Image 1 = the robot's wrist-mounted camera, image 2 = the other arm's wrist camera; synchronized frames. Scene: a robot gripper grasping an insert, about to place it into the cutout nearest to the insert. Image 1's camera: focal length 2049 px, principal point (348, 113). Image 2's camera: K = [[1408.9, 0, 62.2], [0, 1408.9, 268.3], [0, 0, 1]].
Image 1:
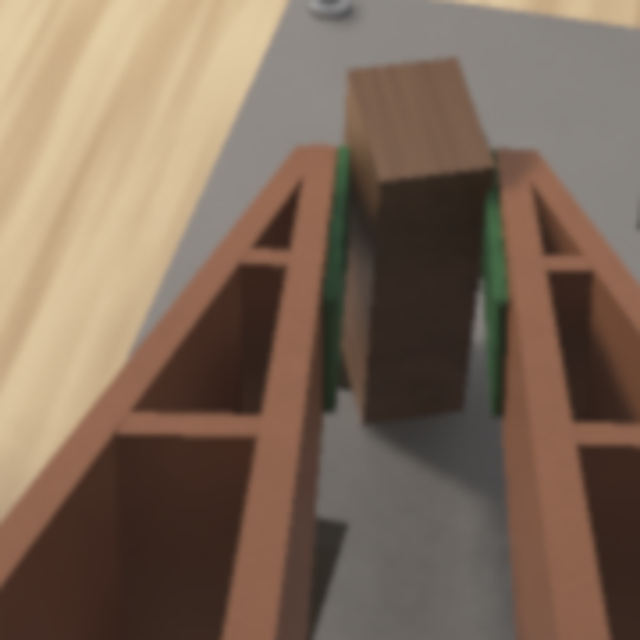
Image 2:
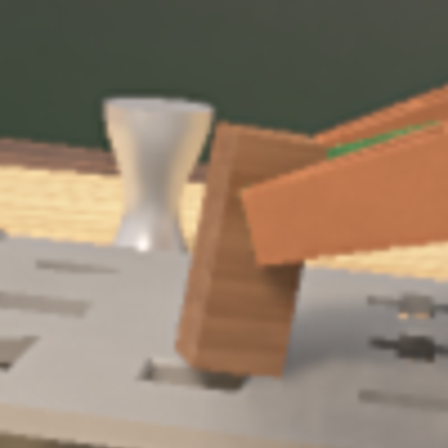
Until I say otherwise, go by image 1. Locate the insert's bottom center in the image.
(397, 363)
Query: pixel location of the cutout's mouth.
(375, 338)
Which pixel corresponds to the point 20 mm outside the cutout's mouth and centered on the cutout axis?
(378, 190)
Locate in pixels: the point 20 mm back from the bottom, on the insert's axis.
(409, 231)
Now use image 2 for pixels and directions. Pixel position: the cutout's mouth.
(195, 374)
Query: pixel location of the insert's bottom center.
(226, 363)
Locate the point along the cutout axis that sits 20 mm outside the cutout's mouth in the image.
(205, 244)
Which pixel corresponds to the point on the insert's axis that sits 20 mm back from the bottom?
(252, 234)
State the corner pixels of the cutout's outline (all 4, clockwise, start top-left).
(154, 358), (247, 370), (238, 391), (141, 378)
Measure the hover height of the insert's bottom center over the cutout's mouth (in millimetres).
1.3
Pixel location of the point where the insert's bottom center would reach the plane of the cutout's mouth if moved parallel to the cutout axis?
(225, 371)
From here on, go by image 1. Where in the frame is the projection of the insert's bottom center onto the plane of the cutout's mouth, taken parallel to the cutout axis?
(397, 372)
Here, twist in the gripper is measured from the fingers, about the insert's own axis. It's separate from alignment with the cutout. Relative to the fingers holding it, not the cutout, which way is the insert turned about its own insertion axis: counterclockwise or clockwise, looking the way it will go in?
Counterclockwise
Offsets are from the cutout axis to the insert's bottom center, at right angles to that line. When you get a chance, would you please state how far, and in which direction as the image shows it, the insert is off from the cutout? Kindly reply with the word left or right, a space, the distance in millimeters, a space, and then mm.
right 2.3 mm
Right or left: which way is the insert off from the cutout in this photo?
It's off to the right.
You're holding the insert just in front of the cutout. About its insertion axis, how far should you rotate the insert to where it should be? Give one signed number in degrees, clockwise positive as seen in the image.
+25°
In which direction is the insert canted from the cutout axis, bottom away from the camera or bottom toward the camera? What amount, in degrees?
6° away
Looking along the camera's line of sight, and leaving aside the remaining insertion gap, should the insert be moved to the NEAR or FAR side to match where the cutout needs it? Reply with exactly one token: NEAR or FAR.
FAR
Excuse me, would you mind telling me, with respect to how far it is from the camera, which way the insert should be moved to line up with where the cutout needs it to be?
Farther from the camera
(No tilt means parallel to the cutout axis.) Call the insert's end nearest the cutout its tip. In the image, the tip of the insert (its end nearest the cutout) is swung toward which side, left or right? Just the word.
left
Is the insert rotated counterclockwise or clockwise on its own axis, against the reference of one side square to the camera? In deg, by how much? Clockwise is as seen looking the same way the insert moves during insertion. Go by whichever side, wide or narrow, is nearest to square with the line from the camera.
17° counterclockwise
